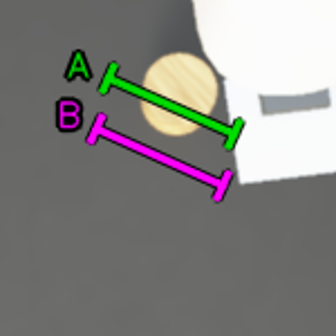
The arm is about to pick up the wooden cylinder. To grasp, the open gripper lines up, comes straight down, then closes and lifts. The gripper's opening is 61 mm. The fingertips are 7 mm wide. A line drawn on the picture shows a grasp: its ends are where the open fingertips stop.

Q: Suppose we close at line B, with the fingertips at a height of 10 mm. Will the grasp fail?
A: Yes
